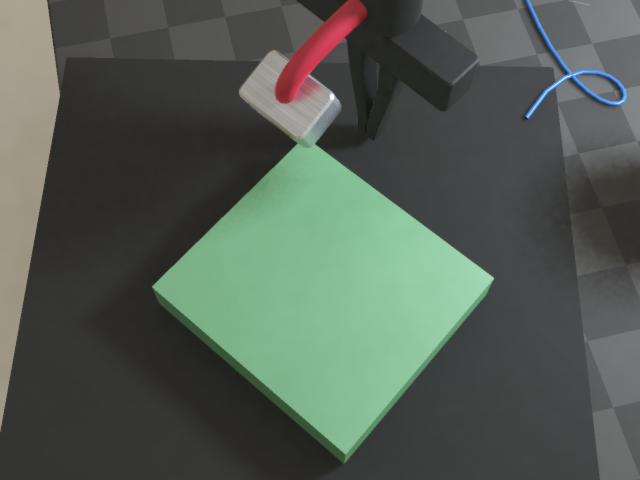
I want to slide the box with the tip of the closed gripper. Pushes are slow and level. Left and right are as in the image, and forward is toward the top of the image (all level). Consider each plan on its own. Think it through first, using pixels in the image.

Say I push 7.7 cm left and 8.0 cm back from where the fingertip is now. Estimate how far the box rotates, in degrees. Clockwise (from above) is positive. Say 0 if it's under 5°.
Center of mass: [323, 291]
Path: [371, 129] to [264, 226]
Looking along the push, its line passes 6.5 cm right of the center of mass.
Pushing on the right turns it counterclockwise.
Answer: -26

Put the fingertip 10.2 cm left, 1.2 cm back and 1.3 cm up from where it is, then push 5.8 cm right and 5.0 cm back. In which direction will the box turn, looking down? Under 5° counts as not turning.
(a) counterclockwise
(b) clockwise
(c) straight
Center of mass: [323, 291]
Path: [231, 133] to [311, 194]
Looking along the push, its line passes 4.7 cm left of the center of mass.
Pushing on the left turns it clockwise.
Answer: b

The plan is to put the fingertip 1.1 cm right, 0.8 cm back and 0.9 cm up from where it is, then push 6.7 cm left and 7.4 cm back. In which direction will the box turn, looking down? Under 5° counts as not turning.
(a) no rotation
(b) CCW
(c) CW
Center of mass: [323, 291]
Path: [386, 132] to [293, 223]
Looking along the push, its line passes 4.8 cm right of the center of mass.
Pushing on the right turns it counterclockwise.
Answer: b
